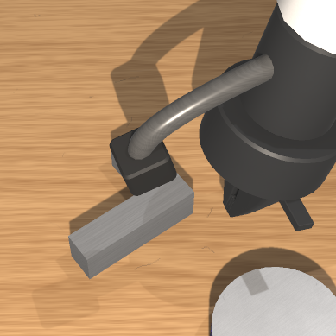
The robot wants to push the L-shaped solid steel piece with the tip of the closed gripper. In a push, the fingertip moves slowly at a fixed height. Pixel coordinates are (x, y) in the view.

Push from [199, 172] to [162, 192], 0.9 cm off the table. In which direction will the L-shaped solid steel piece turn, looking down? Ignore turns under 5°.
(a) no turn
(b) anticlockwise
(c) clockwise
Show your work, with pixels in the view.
In the view, it goes mostly left.
The center of mass is at [136, 204].
The push's line passes through the center of mass.
Pushing left, through the center of mass, slides it with almost no turn.
Answer: a
